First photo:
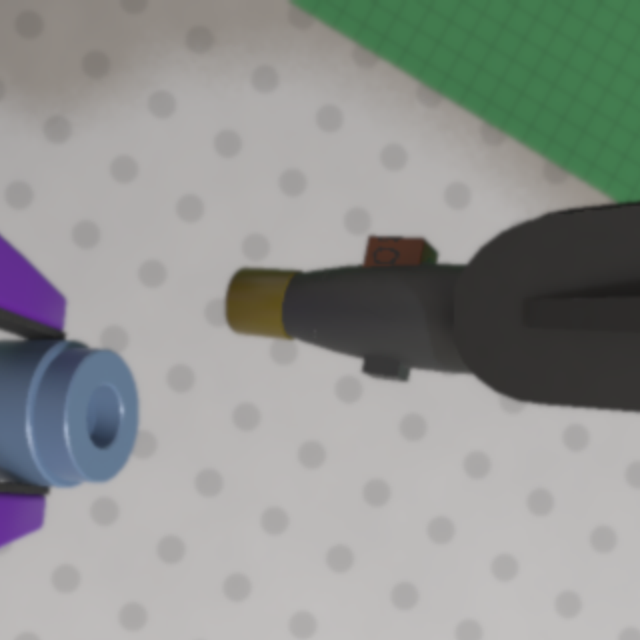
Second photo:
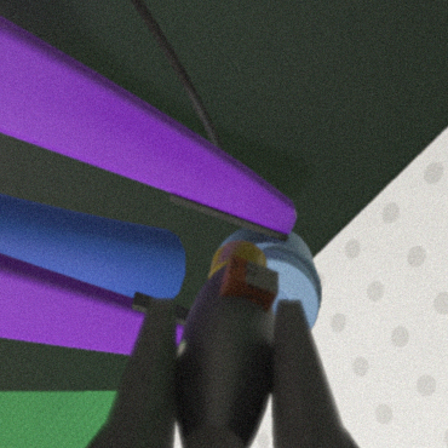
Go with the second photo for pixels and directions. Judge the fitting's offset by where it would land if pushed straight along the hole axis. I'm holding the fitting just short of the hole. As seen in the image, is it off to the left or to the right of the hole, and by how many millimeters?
To the left, 4.5 mm

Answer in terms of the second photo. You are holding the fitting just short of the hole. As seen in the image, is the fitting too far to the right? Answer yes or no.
No

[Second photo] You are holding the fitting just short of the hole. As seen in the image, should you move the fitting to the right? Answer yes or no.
Yes

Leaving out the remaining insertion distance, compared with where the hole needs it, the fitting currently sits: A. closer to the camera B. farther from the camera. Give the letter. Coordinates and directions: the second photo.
A

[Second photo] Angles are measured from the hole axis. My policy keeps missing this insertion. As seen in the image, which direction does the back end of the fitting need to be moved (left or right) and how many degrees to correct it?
Right, 5 degrees

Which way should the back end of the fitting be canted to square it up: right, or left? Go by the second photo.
It should be canted right.

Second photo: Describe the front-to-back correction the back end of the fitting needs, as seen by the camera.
Leaning toward the camera
